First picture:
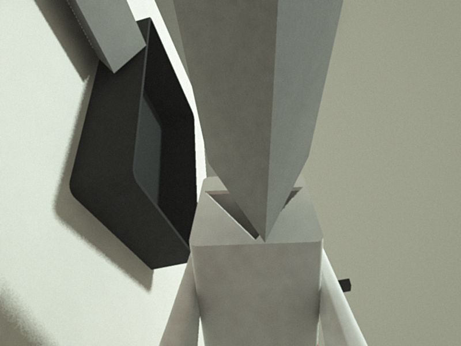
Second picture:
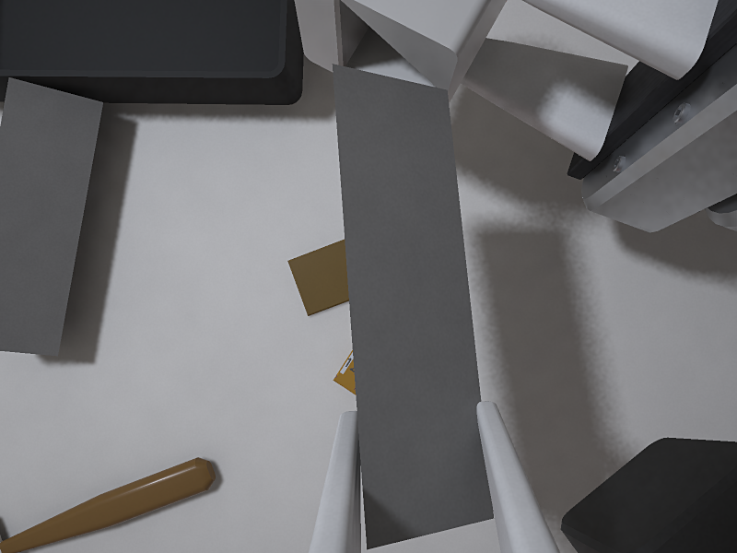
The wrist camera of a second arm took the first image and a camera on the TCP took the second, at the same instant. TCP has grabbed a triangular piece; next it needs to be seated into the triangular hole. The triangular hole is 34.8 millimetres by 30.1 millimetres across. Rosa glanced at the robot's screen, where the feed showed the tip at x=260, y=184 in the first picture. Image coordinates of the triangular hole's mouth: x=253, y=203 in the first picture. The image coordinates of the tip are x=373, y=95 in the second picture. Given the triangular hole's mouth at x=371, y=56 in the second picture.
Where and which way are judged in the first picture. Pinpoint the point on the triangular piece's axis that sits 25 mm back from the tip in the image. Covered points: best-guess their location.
x=260, y=139
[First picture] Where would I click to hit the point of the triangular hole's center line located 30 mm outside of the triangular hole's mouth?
x=250, y=123
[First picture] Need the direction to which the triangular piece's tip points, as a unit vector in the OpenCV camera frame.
[0.06, 0.51, 0.85]
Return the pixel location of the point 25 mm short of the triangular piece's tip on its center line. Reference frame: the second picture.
x=381, y=184
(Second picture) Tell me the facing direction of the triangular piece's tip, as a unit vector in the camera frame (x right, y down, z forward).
[-0.08, -0.98, 0.18]
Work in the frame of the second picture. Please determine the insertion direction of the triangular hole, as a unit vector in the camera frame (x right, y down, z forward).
[0.48, -0.86, 0.15]
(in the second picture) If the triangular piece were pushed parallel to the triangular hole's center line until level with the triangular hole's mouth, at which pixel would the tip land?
x=393, y=62
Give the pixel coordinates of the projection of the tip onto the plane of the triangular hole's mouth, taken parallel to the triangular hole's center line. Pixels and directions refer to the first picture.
x=261, y=213
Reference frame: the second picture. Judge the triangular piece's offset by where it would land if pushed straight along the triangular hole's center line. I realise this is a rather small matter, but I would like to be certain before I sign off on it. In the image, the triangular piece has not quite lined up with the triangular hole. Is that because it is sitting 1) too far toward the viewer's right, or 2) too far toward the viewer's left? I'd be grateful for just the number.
1
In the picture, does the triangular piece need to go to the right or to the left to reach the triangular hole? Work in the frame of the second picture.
It needs to go to the left.
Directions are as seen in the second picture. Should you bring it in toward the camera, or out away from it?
Out away from it
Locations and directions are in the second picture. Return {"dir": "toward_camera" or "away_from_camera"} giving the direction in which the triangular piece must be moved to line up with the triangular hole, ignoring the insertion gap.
{"dir": "away_from_camera"}
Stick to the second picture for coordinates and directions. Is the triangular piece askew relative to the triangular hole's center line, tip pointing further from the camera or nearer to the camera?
further
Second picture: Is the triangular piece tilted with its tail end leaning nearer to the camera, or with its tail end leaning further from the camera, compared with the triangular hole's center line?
nearer
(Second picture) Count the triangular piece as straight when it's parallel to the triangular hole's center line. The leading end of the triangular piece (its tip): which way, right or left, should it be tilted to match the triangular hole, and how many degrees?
Right, 31.8°
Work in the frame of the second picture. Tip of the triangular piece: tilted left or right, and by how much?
Left by 31.8°
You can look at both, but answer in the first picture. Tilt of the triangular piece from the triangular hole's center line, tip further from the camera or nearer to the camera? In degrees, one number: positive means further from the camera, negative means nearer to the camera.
33.1
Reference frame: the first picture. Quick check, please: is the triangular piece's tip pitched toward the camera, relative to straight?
No
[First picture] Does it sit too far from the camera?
No.
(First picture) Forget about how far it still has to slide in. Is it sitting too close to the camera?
Yes
